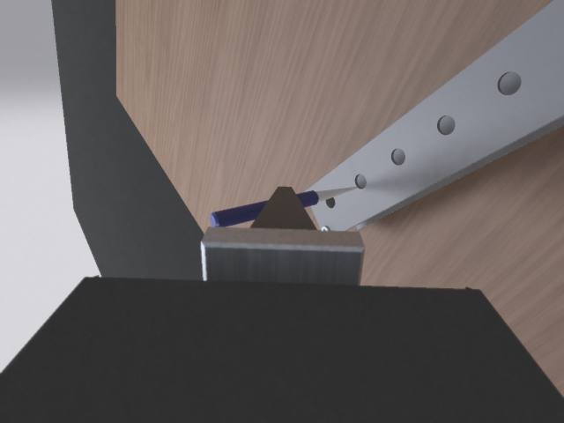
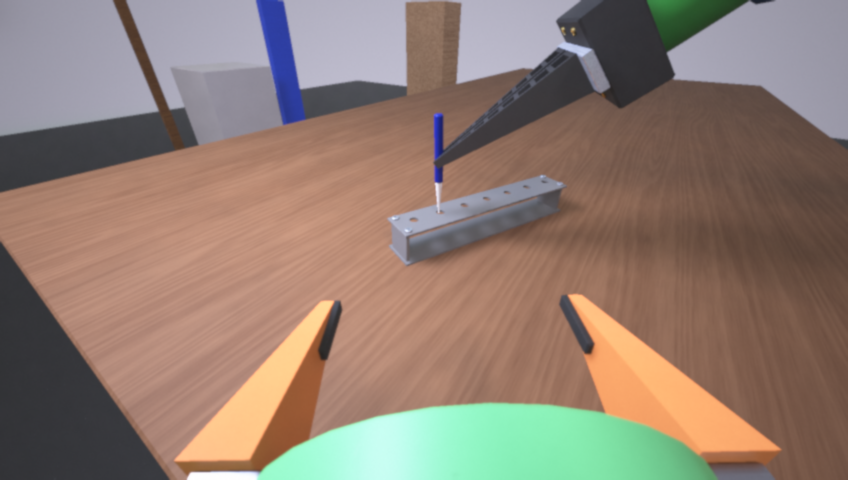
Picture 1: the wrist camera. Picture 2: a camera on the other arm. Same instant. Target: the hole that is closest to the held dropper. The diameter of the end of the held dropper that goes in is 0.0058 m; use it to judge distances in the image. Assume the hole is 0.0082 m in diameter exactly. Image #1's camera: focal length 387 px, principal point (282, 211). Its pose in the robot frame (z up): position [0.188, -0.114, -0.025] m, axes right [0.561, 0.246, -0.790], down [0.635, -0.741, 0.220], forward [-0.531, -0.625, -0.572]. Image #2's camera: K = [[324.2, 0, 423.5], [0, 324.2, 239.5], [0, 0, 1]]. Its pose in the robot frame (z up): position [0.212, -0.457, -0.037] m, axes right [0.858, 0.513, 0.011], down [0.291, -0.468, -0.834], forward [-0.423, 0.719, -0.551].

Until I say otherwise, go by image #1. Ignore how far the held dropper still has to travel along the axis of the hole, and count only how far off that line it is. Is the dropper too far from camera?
Yes

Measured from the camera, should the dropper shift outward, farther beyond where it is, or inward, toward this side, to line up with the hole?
Inward

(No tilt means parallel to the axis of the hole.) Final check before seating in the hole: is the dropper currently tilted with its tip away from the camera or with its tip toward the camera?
It is tilted with its tip 2° toward the camera.

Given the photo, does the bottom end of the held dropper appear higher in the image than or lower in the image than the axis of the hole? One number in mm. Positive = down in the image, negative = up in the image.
2.6

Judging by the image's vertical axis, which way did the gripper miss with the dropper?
Down

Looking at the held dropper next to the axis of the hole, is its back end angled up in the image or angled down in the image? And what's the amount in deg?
up, 1°
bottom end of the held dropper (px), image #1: (357, 187)
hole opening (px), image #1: (360, 181)
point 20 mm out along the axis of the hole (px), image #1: (333, 188)
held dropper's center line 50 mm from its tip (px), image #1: (281, 205)
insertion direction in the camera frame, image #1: [0.79, -0.22, 0.57]
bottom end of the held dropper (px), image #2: (438, 212)
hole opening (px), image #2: (440, 212)
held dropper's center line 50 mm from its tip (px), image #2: (438, 159)
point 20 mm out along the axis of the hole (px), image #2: (441, 192)
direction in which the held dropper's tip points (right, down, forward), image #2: [0.02, 0.84, 0.54]
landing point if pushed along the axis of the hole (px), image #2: (438, 213)
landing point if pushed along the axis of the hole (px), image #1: (358, 187)

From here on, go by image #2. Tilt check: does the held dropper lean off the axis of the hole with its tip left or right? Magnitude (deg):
right, 2°

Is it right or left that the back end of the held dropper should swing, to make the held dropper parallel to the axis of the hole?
right
